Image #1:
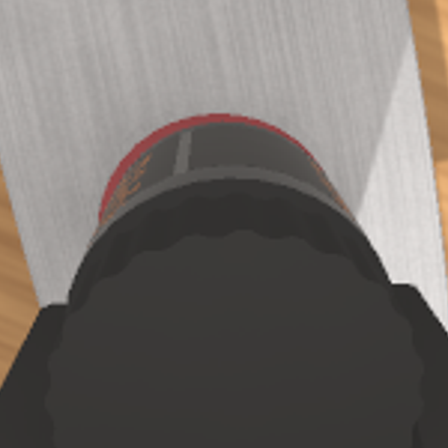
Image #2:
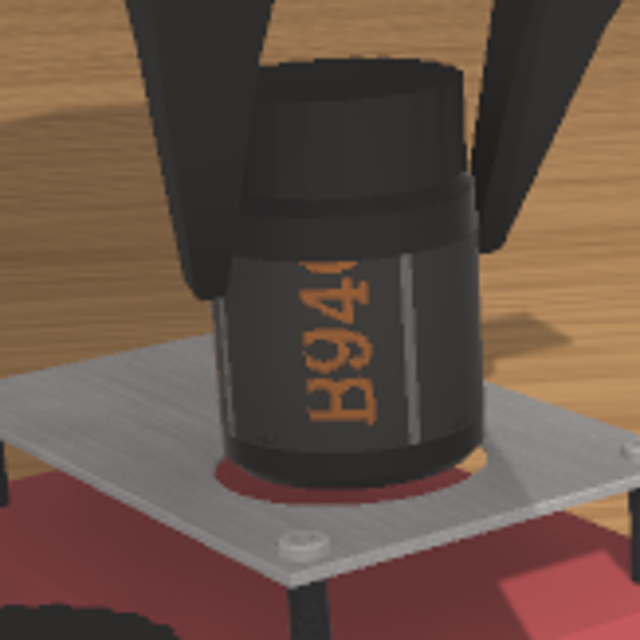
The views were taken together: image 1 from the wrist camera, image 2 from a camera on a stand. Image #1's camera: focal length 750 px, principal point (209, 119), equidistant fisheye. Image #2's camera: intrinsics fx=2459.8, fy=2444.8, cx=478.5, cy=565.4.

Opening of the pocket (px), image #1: (218, 235)
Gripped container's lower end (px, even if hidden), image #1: (224, 235)
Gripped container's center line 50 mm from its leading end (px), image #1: (236, 411)
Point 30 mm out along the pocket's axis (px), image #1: (221, 318)
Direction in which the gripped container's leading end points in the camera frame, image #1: [0.00, -0.16, 0.99]
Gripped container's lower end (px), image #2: (355, 452)
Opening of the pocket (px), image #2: (350, 455)
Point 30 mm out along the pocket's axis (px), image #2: (335, 235)
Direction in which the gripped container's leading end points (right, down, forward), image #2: [0.04, 0.93, 0.35]
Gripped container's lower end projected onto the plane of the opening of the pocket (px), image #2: (355, 453)
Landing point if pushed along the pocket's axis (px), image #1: (224, 235)
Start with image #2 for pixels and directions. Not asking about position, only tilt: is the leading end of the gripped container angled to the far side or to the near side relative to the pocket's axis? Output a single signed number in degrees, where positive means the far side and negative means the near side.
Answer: -0.1
